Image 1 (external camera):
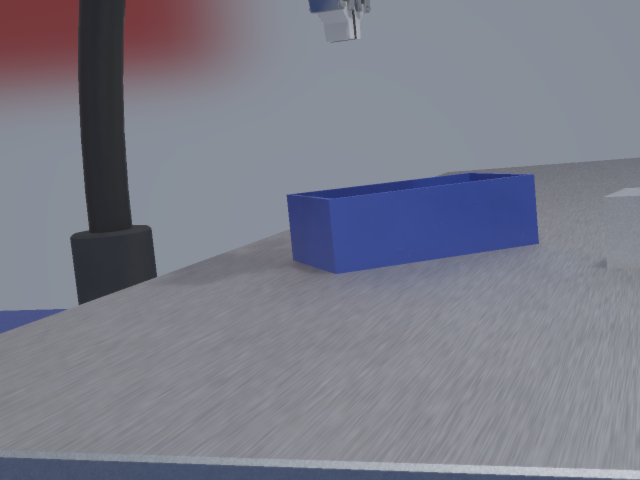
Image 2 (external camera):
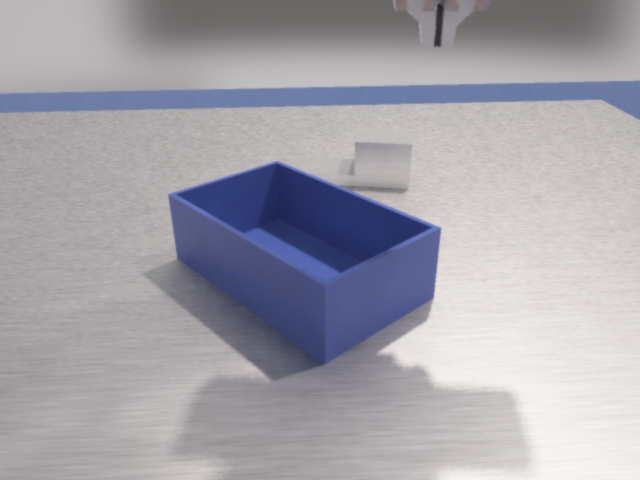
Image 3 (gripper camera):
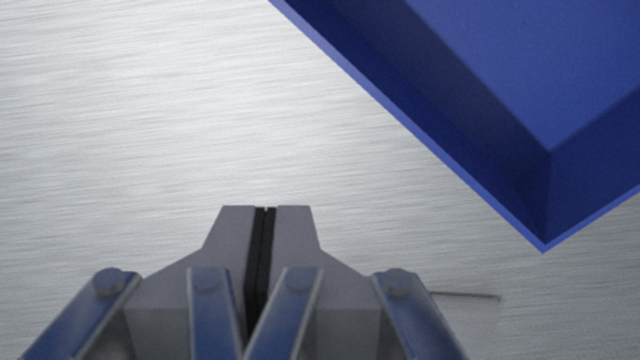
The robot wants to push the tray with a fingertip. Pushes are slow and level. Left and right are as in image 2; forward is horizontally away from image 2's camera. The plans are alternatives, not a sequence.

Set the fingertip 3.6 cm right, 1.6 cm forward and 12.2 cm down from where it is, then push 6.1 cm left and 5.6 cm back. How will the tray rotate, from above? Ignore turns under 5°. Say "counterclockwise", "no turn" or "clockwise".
clockwise

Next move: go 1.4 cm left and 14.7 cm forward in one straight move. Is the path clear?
Yes
